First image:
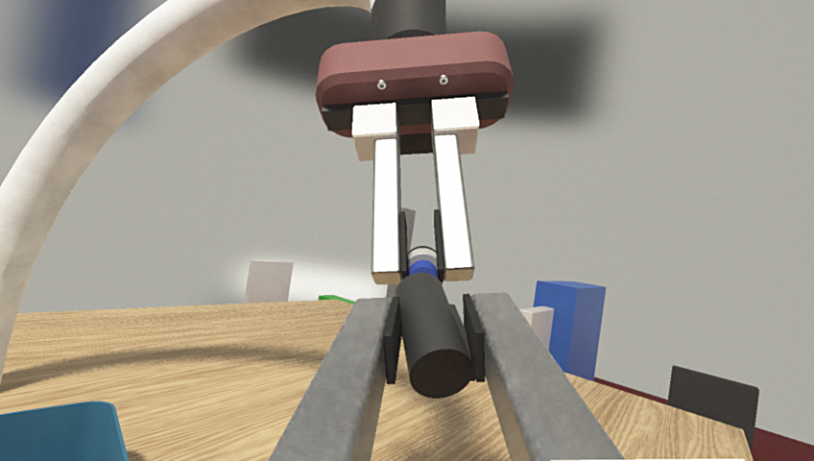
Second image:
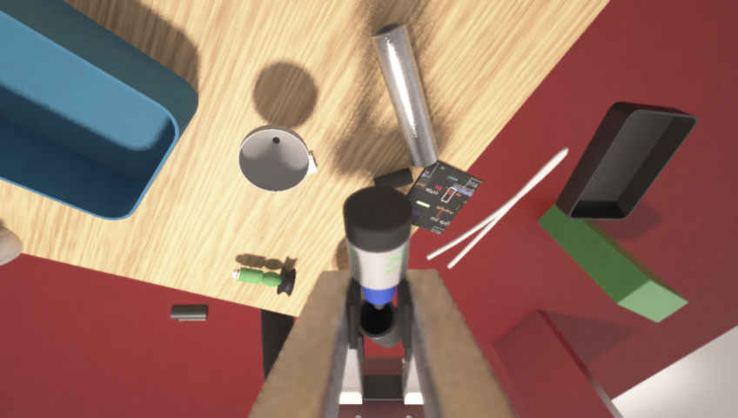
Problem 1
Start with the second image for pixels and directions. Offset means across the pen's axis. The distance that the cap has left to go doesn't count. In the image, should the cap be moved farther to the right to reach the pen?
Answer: Yes

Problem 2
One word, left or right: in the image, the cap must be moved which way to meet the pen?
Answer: right

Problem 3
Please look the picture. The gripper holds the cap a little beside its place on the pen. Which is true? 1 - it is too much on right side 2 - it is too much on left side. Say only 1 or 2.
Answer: 2

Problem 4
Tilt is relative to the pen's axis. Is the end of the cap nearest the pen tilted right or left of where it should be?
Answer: left

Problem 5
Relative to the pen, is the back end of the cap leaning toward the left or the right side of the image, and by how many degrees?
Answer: Toward the right side, 8 degrees

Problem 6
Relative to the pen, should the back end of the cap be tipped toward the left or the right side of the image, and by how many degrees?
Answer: Toward the left side, 8 degrees

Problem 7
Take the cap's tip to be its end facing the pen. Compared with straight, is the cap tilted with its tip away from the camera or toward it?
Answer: It's tilted with its tip toward the camera.

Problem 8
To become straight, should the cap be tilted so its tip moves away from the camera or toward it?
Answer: It should be tilted so its tip moves away from the camera.
